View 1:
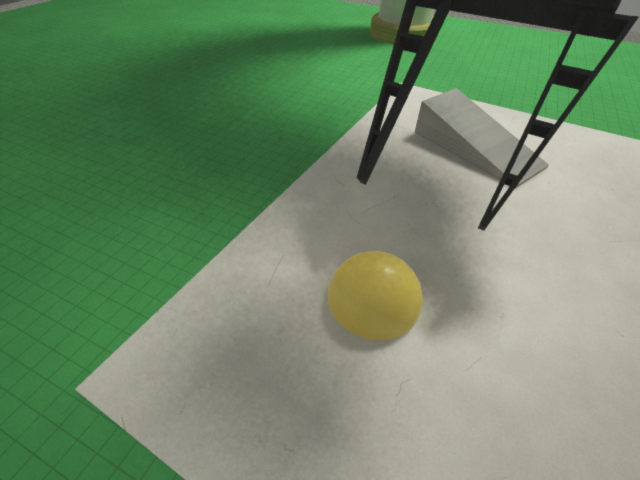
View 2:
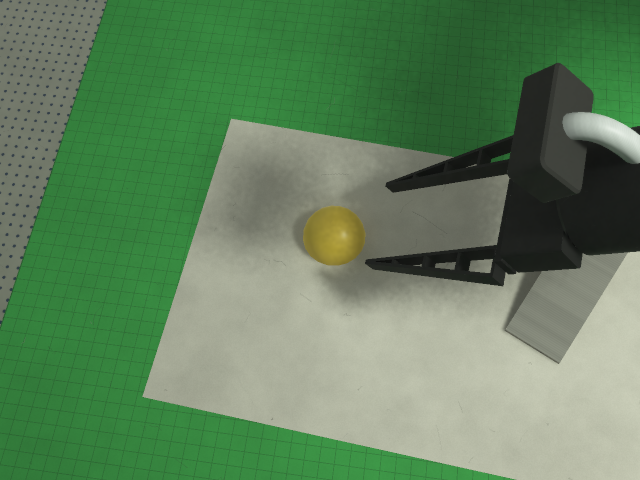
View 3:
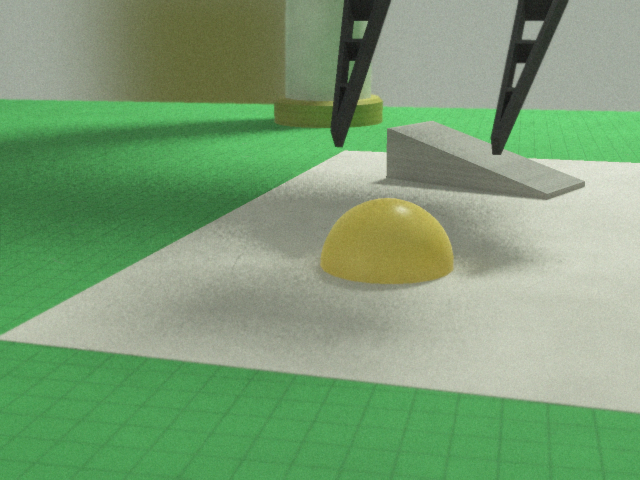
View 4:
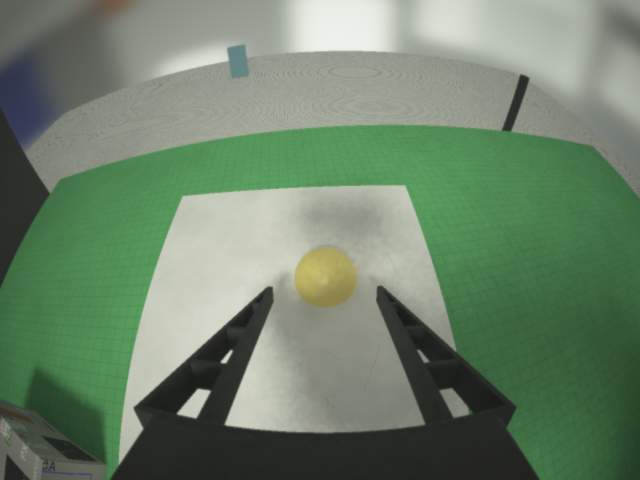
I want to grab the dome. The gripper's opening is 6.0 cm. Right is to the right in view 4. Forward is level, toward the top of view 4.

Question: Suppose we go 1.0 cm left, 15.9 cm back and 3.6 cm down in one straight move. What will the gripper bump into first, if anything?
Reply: The plastic wedge
